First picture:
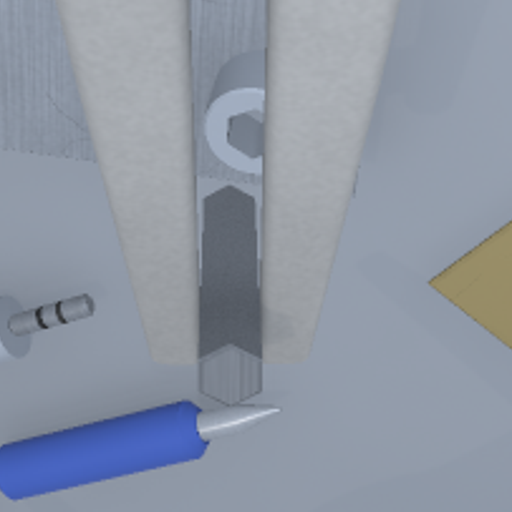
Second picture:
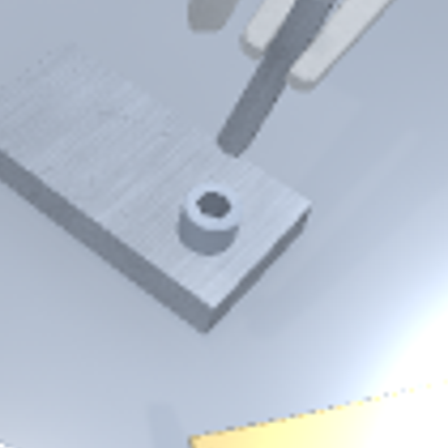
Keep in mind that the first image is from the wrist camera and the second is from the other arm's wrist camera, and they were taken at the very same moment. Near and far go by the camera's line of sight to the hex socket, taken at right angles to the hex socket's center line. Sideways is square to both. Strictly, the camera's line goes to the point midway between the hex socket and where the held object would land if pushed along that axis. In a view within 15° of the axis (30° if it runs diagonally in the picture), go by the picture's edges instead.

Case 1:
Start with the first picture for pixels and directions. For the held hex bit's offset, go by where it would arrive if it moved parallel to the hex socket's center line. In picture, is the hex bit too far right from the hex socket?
No
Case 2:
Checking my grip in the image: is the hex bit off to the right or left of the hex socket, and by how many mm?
Left, 0.7 mm
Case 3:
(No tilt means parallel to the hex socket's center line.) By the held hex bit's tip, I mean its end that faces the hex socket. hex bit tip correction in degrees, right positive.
5.6
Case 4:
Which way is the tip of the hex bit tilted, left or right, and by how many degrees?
Left, 5.6 degrees
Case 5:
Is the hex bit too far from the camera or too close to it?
Too close to the camera, by 1.1 mm.
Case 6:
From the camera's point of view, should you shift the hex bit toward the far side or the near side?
The far side
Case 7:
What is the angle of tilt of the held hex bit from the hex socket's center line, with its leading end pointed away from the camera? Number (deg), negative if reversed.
+15.9
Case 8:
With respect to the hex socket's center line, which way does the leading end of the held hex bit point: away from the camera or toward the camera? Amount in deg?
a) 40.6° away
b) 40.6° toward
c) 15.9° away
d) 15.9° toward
c
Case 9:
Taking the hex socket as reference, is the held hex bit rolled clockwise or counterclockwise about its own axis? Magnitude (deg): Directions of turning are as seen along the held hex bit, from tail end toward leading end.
Counterclockwise, 4.8°
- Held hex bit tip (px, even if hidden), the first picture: (229, 210)
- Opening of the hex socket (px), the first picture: (254, 134)
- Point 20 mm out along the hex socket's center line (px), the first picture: (229, 233)
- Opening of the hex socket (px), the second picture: (213, 204)
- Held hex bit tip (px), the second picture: (230, 146)
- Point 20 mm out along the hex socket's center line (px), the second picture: (231, 142)
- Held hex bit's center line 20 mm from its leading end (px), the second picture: (274, 71)
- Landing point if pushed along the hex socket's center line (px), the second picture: (215, 200)
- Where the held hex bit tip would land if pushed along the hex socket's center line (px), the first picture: (250, 126)
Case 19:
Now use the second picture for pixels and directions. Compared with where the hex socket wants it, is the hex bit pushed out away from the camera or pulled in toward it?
Pushed out
